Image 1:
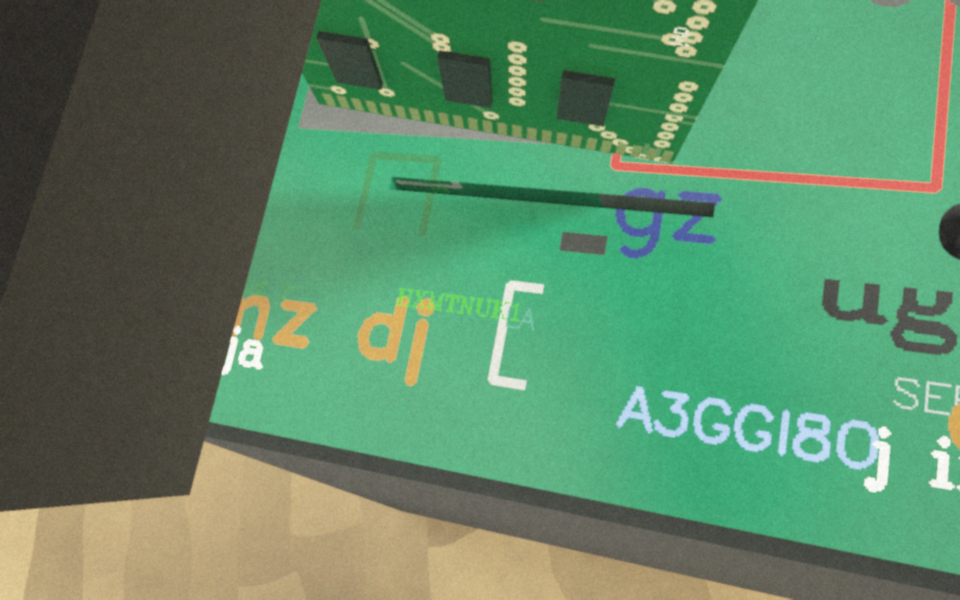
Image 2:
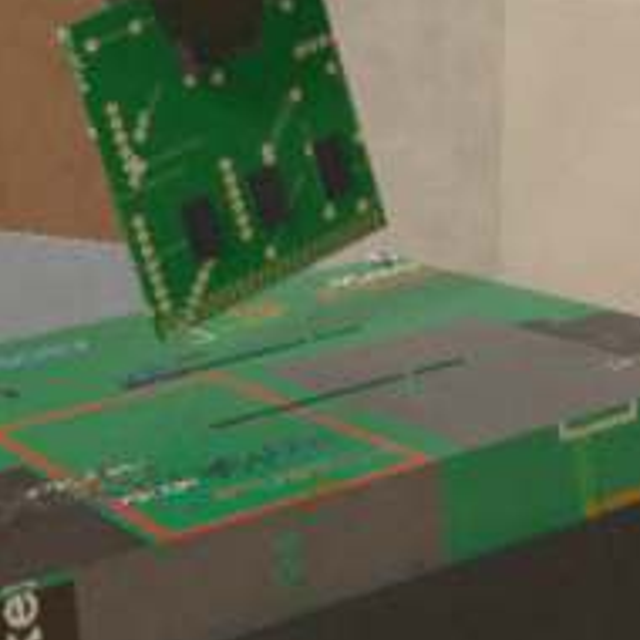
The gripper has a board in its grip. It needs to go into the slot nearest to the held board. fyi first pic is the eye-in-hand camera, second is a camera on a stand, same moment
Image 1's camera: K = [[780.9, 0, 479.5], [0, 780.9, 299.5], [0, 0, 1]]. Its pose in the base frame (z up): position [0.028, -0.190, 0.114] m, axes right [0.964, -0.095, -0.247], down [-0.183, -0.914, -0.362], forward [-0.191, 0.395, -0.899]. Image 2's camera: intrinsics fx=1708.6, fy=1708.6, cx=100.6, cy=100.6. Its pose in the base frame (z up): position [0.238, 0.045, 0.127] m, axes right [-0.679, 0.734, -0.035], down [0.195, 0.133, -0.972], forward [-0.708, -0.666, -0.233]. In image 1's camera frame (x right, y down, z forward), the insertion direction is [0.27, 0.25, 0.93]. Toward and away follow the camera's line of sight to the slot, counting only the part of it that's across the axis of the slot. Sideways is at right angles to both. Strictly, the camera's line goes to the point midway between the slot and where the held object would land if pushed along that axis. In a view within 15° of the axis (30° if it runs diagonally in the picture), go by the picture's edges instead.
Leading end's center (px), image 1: (493,128)
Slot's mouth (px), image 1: (541,195)
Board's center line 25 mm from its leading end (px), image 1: (487,28)
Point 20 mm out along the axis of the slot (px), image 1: (510,136)
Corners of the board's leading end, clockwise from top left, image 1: (325,95), (670,152), (668,163), (322,105)
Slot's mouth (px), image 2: (246,356)
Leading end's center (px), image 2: (277,282)
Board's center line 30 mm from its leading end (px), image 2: (228,122)
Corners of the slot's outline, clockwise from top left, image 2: (119,385), (357,326), (365,328), (125,388)
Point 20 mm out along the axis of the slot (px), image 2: (237,244)
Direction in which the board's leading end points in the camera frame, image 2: [0.30, 0.93, 0.23]
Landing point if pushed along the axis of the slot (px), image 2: (283,355)
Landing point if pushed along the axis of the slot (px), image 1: (515,167)
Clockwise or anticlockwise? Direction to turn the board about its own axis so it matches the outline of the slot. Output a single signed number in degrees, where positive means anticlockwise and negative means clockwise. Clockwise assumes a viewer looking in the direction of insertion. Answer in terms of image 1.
+0.4
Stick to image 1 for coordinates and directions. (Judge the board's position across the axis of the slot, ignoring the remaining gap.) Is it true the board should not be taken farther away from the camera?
Yes
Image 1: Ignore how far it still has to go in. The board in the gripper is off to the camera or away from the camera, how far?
Away from the camera, 6.3 mm.
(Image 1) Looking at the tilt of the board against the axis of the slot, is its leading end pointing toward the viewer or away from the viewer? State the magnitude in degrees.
Away, 8.4°
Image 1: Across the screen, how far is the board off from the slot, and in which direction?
1.4 mm to the left
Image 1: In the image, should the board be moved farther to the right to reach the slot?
Yes
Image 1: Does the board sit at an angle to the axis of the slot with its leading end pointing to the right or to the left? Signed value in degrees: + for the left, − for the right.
+10.7
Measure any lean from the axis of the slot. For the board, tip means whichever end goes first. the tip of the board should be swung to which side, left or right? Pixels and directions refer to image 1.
right
